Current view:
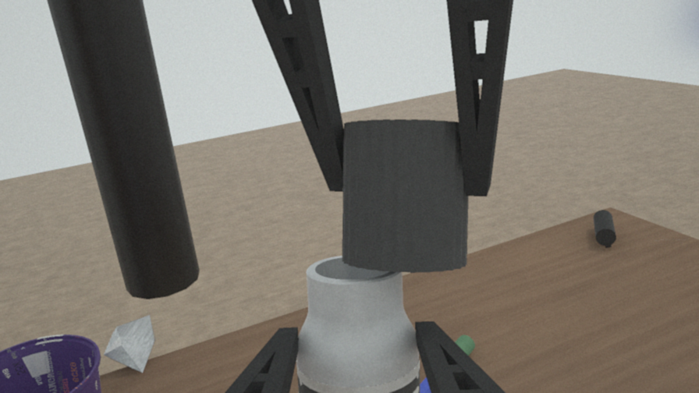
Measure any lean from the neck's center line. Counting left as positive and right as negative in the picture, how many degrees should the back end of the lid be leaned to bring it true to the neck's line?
3°

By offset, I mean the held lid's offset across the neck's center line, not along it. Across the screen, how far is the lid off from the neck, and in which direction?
11 mm to the right

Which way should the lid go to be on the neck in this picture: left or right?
left

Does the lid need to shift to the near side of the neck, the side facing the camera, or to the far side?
far

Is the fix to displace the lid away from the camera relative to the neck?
Yes

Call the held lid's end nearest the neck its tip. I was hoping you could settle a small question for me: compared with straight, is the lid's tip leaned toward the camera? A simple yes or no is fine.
Yes

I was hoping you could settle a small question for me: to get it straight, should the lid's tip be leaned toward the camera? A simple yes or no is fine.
No
